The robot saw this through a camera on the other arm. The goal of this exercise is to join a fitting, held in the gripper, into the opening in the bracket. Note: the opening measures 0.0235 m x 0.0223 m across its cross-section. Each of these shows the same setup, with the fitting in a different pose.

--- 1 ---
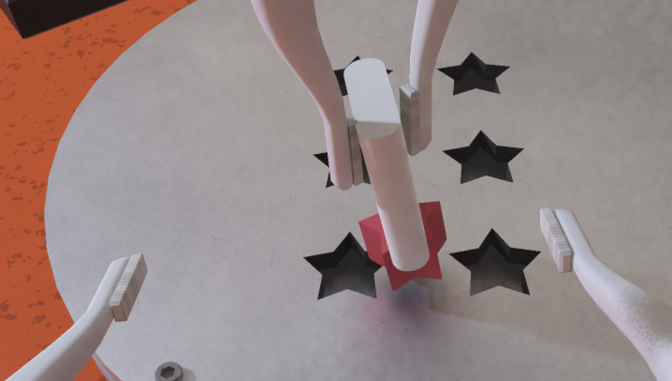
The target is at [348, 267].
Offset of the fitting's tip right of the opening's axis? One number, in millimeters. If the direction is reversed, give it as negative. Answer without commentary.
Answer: +16
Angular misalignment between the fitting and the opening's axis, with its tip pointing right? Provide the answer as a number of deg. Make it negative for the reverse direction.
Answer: +8
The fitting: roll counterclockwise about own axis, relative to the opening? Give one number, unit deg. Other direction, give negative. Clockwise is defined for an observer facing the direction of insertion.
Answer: +10
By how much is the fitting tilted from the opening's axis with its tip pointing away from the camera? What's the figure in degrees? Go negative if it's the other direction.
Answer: +1
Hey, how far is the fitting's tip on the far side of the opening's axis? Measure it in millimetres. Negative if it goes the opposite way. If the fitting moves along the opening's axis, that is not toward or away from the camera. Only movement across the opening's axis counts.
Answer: -3
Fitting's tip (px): [411, 260]
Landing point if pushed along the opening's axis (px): [411, 273]

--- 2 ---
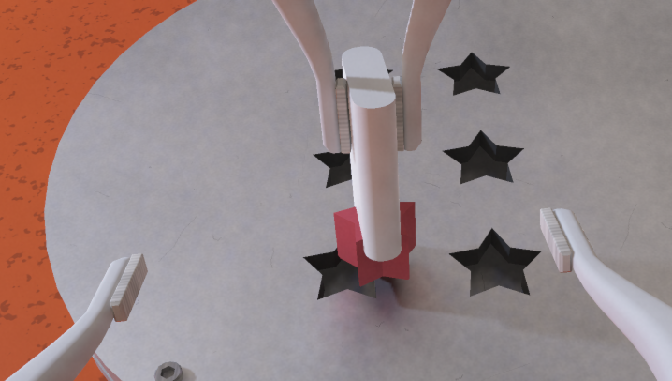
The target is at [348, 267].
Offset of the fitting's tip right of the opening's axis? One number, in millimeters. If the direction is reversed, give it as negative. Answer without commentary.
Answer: +8
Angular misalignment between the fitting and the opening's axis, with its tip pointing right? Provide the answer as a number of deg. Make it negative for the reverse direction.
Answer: -1
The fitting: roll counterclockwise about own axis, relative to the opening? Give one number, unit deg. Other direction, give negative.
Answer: +10
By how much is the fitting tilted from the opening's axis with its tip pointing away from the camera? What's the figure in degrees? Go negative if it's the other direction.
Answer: -7
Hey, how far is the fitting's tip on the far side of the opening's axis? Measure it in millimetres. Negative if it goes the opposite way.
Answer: -2
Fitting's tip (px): [379, 261]
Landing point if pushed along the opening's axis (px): [380, 270]

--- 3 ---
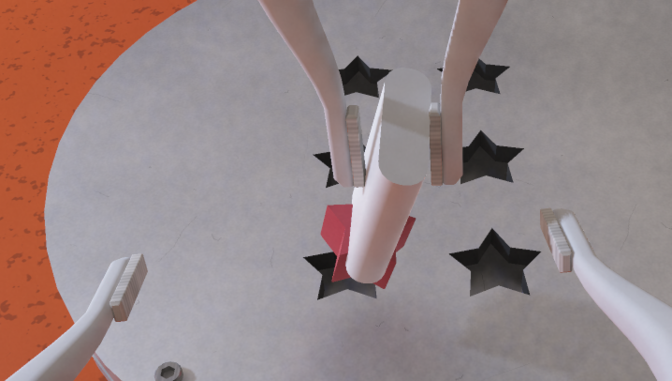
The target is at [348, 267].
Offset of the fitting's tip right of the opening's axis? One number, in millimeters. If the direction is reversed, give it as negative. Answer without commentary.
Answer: +3
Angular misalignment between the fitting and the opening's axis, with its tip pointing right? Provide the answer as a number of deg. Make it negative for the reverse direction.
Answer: -11
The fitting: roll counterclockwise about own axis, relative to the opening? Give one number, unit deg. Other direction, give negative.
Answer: -3
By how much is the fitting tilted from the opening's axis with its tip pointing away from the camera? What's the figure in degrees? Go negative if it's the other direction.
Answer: +16
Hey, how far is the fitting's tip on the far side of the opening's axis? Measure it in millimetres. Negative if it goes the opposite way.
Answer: -9
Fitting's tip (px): [360, 254]
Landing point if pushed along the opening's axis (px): [364, 294]
